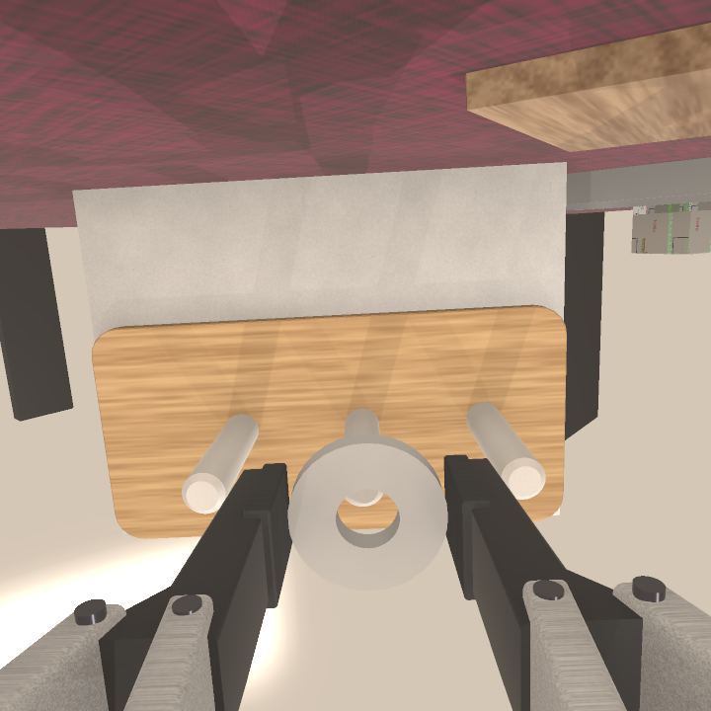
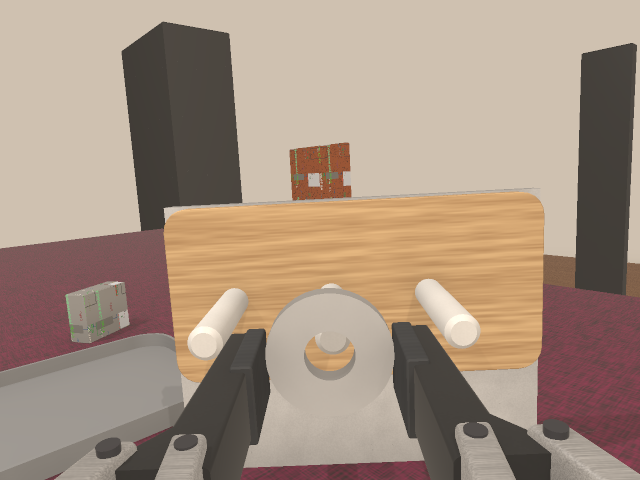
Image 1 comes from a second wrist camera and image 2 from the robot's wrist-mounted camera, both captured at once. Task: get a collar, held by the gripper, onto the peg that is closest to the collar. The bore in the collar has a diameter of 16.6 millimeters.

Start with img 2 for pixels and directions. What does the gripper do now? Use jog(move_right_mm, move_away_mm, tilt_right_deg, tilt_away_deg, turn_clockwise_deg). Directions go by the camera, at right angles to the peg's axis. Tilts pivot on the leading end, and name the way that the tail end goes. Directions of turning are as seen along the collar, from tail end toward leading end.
jog(1.3, 0.7, 0, 0, 0)
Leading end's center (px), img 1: [367, 506]
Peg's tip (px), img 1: [362, 488]
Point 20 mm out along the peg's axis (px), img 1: [362, 523]
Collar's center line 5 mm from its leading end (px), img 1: [367, 515]
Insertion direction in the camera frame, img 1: [0.01, -0.20, 0.98]
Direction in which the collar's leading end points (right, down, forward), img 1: [0.01, -0.20, 0.98]
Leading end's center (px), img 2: [329, 347]
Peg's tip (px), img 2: [333, 339]
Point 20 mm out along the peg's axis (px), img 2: [333, 362]
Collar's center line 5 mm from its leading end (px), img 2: [329, 353]
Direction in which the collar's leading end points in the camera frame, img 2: [0.01, -0.15, 0.99]
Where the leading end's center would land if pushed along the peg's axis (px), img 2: [329, 337]
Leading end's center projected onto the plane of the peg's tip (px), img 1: [367, 490]
